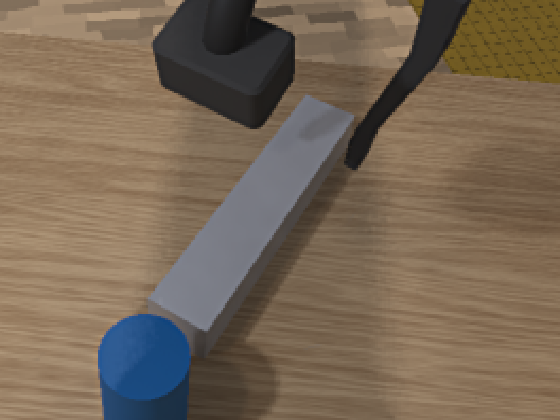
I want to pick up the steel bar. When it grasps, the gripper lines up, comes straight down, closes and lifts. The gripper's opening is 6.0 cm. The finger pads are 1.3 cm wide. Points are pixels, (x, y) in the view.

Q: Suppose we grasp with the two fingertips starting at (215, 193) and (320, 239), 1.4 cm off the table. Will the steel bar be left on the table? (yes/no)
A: no
